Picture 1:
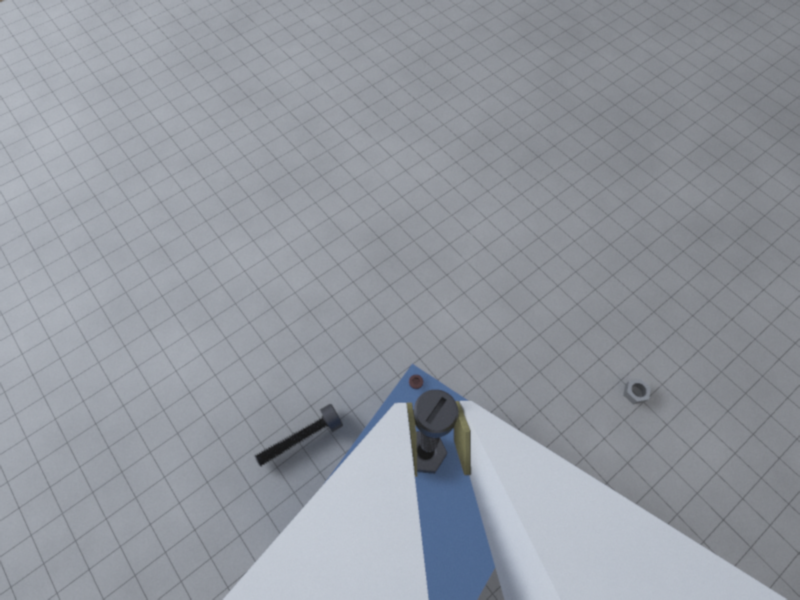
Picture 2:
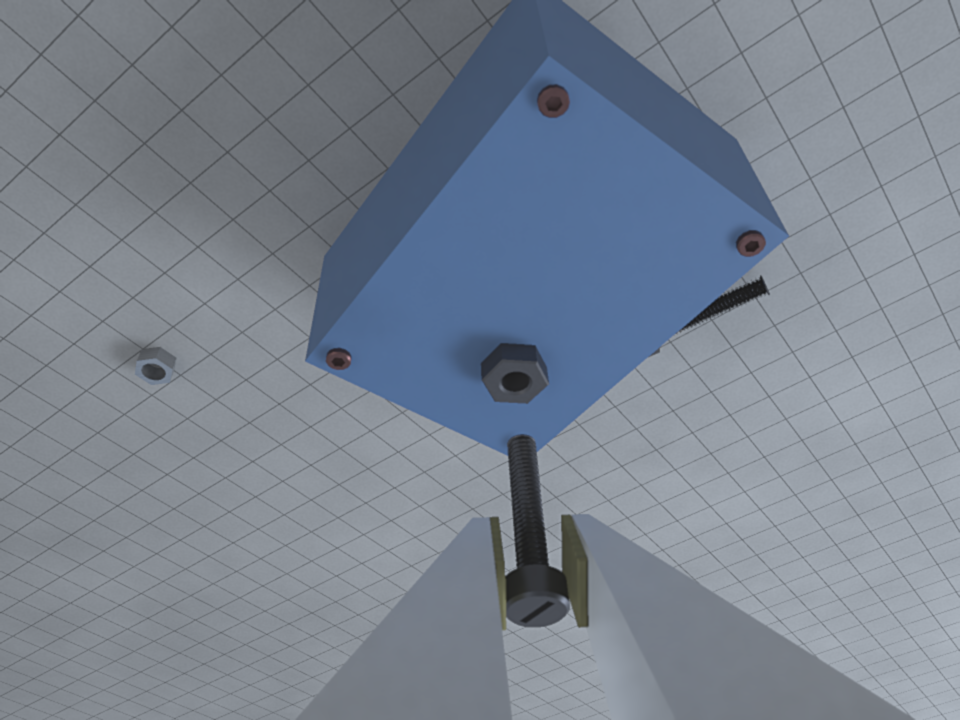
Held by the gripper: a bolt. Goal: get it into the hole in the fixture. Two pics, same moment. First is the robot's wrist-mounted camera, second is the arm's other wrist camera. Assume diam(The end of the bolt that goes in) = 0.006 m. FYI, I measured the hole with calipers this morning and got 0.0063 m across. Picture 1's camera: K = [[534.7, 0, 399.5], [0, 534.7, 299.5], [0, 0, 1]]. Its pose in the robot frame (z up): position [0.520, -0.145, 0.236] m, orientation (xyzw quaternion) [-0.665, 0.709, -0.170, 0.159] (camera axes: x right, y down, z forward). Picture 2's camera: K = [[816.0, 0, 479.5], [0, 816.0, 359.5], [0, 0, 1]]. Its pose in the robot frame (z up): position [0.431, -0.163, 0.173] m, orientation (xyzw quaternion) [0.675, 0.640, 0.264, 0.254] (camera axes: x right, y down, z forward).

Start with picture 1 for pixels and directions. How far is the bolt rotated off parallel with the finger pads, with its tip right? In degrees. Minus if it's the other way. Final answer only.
0
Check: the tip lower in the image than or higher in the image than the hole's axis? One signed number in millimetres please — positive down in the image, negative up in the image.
1.1
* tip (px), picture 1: (428, 442)
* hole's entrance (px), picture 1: (426, 450)
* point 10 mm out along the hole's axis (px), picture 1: (427, 444)
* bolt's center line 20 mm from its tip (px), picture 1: (432, 427)
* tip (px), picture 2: (521, 443)
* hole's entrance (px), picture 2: (515, 383)
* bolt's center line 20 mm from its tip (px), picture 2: (528, 524)
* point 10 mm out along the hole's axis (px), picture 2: (518, 416)
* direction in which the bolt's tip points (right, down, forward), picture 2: [-0.03, -0.68, 0.73]
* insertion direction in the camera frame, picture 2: [-0.03, -0.68, 0.73]
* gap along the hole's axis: 18.4 mm
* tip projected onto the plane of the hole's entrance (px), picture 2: (515, 379)
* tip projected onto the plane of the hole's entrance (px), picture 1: (426, 453)
